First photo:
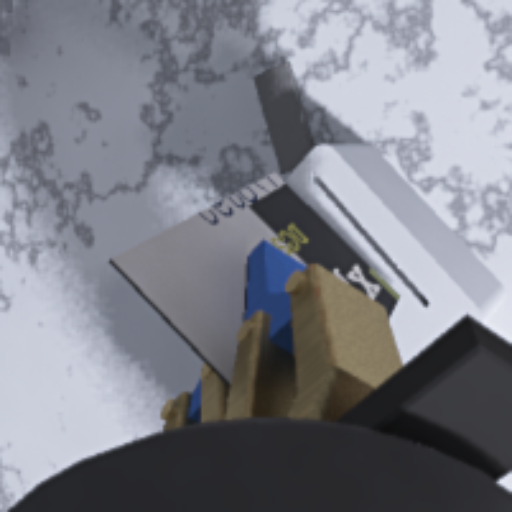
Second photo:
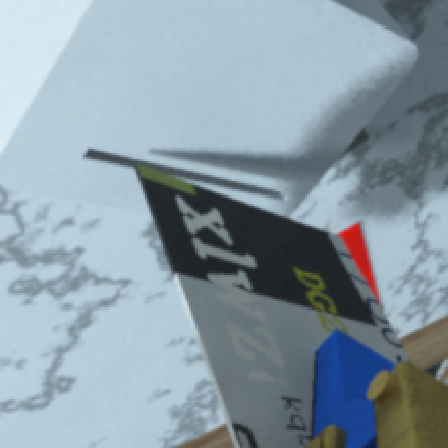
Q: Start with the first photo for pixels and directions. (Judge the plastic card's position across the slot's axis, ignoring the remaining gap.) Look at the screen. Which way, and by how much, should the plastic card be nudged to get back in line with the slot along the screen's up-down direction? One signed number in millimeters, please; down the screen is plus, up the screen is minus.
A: +4.0 mm
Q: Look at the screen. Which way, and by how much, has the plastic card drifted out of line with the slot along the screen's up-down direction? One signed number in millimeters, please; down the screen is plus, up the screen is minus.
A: -4.0 mm
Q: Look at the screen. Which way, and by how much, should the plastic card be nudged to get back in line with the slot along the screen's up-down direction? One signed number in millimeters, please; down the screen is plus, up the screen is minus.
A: +4.0 mm
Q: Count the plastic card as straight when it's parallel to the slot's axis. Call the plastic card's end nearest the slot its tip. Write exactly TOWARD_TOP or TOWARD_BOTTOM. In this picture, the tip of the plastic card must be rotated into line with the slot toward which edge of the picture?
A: TOWARD_BOTTOM
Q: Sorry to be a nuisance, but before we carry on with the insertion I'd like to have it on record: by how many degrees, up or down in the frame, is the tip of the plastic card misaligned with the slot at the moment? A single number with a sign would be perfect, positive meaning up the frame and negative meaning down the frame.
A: +10.8°
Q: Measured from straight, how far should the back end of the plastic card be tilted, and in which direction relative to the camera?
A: 4.2°, away from the camera
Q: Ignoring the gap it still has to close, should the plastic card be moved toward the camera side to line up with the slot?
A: Yes
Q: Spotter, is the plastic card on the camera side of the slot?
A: No
